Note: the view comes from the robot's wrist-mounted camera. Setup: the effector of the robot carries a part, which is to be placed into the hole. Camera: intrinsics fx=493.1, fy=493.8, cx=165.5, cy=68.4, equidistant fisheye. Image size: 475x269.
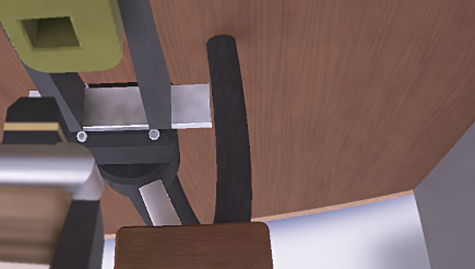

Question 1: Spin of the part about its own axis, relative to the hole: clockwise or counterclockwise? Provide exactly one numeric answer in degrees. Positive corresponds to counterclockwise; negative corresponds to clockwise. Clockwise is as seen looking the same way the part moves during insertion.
-3
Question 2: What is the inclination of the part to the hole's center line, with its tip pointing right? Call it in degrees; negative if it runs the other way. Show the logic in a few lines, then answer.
Tip at (41, 105)
30 mm back along its center line: (29, 219)
If it were straight, that would be at (29, 219)
The difference has a component of 0.0 px right
At about 4.31 px/mm, that's 0.0 / 4.31 = 0.0 mm
Its tail end leans asin(0.0 / 30) = 0° that way
=> 0
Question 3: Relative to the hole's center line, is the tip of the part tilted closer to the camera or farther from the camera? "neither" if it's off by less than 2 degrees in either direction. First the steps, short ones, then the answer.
If it were straight, the part would be seen about 63° from end-on
It's seen about 63° from end-on
Its tail end leans 63 - 63 = 0°
=> neither
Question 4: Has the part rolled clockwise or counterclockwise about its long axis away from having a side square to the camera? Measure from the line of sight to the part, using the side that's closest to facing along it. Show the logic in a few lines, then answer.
Across its tip, its midline runs from (24, 105) to (58, 105)
Square to the camera, that would run from (24, 102) to (58, 107)
So it's rolled about 17° counterclockwise
=> Counterclockwise
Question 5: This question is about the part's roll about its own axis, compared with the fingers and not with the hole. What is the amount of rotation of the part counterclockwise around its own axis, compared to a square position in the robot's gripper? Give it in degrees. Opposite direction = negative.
0
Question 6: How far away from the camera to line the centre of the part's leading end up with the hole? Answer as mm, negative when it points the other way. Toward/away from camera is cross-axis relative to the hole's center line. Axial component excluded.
-2.4
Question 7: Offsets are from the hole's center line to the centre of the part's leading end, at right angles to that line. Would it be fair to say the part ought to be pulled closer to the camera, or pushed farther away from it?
pulled
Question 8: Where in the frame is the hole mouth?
(50, 35)
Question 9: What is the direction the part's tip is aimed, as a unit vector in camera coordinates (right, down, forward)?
[-0.01, -0.85, 0.53]
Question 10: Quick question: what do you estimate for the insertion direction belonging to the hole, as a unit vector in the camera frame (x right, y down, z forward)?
[-0.01, -0.85, 0.53]
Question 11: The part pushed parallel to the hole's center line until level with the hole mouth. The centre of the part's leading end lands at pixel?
(50, 40)
